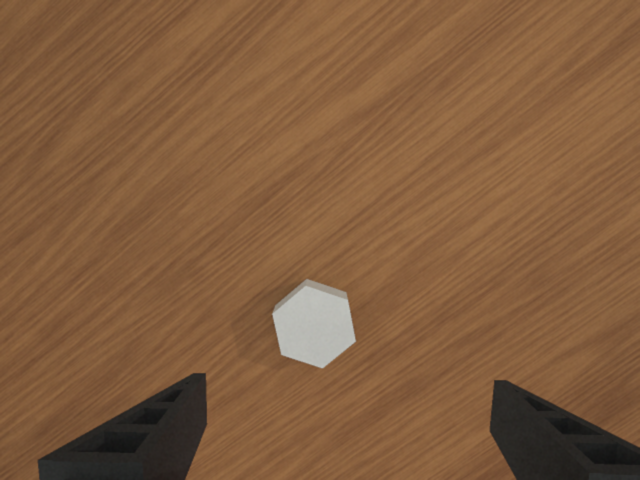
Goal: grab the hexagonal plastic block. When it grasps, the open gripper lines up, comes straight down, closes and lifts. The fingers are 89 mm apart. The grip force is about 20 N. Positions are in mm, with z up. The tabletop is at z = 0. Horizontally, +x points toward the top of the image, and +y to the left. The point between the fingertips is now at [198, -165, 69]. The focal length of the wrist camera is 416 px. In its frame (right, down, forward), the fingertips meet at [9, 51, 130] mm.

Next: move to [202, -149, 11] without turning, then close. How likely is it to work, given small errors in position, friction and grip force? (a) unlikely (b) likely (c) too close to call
c

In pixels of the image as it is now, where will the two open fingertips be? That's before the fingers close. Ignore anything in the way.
[207, 322] and [405, 326]

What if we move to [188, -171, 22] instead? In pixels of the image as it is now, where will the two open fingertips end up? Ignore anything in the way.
[253, 362] and [460, 367]

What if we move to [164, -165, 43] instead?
[229, 445] and [458, 450]
